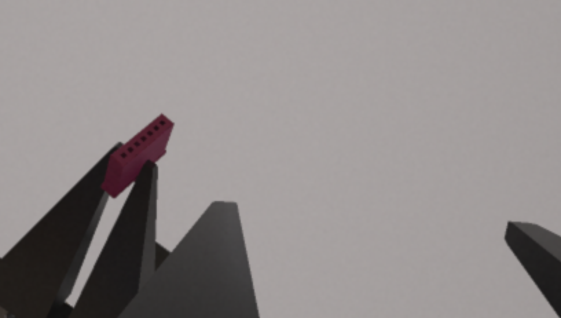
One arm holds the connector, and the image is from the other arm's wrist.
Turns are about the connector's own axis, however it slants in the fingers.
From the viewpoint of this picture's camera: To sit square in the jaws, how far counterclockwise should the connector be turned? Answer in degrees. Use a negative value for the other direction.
11
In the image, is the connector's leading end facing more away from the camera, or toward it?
toward
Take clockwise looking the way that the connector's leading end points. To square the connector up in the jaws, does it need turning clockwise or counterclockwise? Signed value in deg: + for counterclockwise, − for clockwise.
-11
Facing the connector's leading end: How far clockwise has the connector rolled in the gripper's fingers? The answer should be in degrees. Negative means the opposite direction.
11
